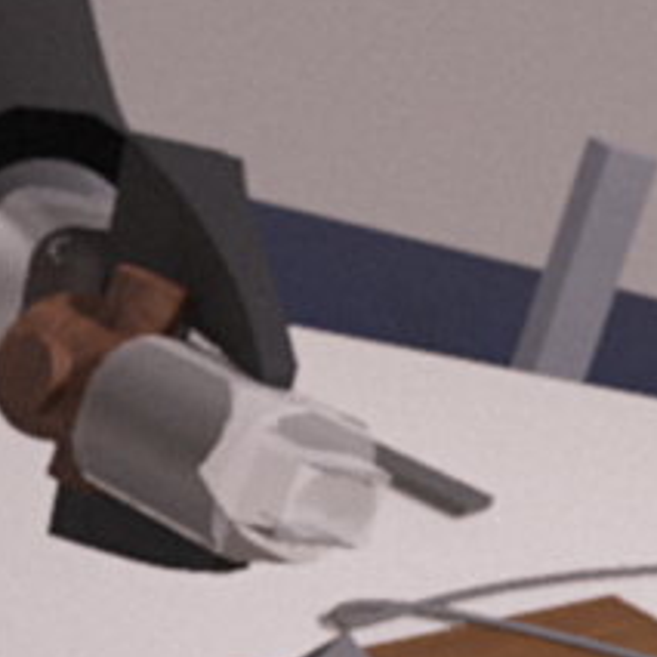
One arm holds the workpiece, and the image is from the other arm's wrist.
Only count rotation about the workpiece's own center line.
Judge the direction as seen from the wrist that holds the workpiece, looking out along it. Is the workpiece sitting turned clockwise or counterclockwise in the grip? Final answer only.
Counterclockwise

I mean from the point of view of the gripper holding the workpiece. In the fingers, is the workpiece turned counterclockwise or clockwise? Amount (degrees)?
Counterclockwise, 9.2 degrees

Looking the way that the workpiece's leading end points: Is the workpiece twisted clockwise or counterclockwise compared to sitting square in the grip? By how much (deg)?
Counterclockwise, 9.2 degrees

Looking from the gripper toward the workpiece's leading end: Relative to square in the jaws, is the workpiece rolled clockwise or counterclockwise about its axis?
Counterclockwise
